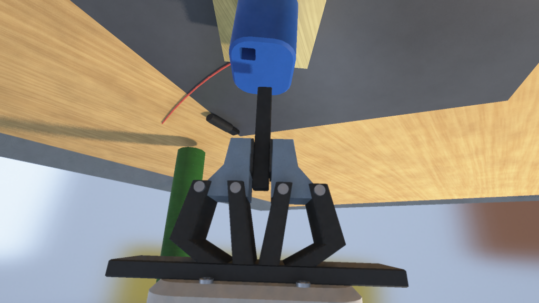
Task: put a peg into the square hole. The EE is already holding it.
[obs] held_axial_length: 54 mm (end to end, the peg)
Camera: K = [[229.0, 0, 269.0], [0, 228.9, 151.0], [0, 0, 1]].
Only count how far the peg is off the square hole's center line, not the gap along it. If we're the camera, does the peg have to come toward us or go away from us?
toward us
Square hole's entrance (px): (247, 54)
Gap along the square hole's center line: 12 mm
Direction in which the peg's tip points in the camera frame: [0.03, -0.94, 0.35]

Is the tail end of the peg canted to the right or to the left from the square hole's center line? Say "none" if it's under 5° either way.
none
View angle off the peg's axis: 54°
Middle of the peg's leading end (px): (265, 90)
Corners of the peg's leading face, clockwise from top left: (258, 86), (271, 87), (271, 94), (259, 94)

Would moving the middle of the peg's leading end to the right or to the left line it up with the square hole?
Left

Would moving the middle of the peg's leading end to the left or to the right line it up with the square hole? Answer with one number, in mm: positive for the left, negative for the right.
11
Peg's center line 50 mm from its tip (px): (260, 181)
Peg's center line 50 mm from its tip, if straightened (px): (255, 180)

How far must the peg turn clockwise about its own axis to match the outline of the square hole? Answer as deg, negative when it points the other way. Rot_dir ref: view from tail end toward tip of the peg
3
